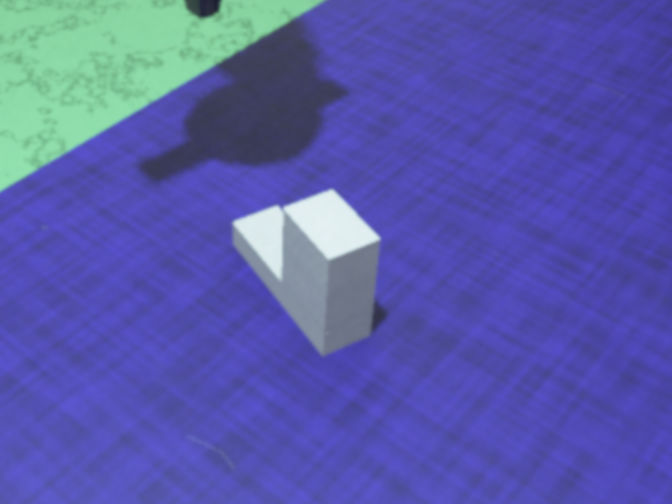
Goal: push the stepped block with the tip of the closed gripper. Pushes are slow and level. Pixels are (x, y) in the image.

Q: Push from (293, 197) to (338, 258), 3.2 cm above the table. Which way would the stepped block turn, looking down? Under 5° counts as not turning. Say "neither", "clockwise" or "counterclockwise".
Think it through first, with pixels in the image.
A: In the image, it goes mostly down.
The center of mass is at (315, 267). Projected to the push's height, it's at (315, 255).
The push's line passes right of the center of mass.
Pushing down, right of the center of mass, turns it clockwise.
Answer: clockwise
